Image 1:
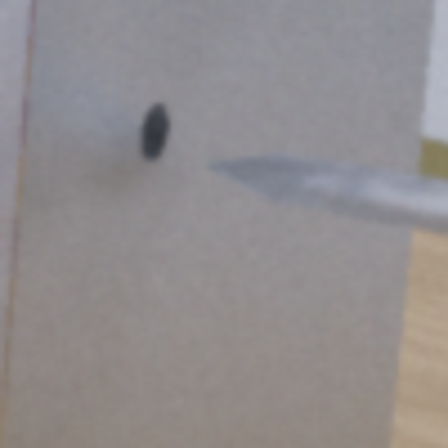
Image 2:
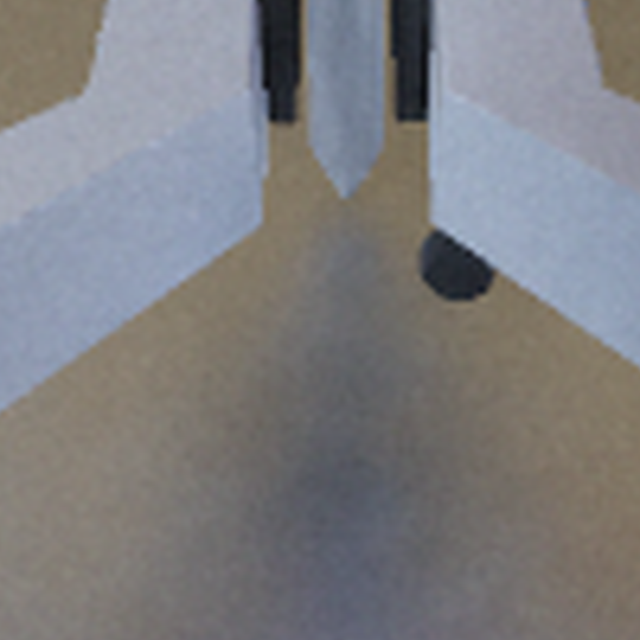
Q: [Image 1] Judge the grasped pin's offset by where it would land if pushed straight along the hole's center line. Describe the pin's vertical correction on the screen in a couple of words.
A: Move it up
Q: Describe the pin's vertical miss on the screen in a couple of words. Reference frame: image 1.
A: Too far down
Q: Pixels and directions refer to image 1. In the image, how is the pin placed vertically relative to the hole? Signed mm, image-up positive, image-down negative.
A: -2.4 mm
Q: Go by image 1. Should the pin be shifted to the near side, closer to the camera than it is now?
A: Yes
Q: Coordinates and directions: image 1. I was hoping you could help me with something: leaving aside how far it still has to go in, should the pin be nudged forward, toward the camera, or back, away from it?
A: forward
